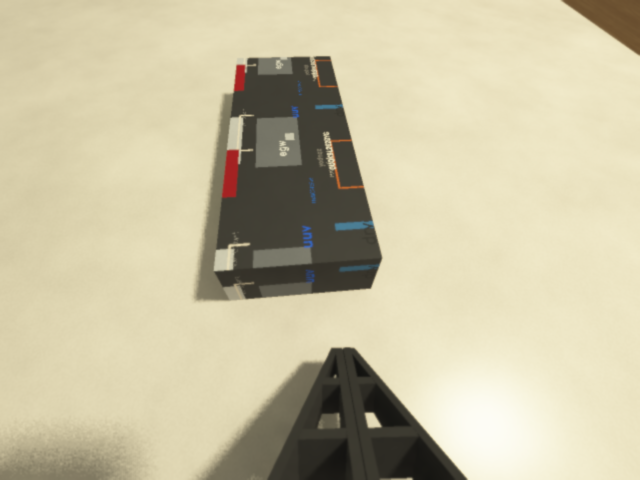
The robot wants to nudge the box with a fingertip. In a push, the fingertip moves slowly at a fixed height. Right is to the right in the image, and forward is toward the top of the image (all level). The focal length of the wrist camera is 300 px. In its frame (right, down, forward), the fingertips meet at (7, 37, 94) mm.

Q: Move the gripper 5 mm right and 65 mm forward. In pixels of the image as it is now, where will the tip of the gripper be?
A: (346, 202)

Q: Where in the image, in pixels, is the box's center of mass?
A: (291, 151)

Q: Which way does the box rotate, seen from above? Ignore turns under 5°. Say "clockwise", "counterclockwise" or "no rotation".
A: counterclockwise

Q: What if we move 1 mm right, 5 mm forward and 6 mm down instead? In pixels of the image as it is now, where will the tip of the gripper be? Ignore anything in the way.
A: (342, 346)

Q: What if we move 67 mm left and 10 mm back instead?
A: (113, 390)

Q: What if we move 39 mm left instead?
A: (217, 356)
